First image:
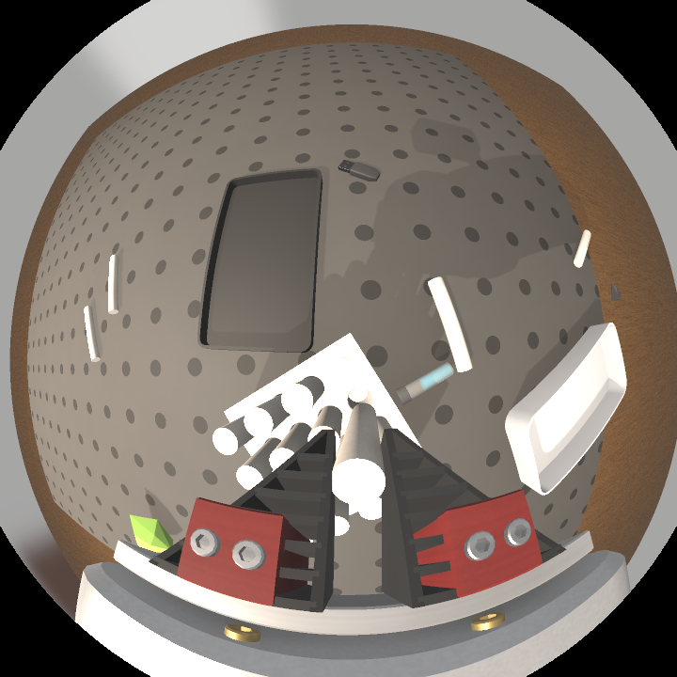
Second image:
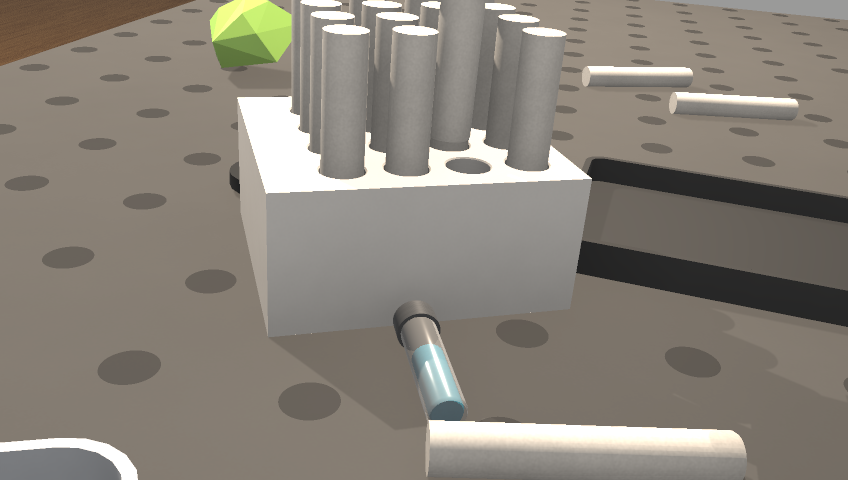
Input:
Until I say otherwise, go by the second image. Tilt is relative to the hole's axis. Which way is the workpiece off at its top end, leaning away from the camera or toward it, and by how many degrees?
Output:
Away from the camera, 5°
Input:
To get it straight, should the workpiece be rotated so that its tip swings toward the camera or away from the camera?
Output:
Away from the camera
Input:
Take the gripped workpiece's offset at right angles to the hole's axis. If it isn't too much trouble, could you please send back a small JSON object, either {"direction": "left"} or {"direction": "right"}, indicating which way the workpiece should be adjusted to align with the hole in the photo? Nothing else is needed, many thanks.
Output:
{"direction": "right"}
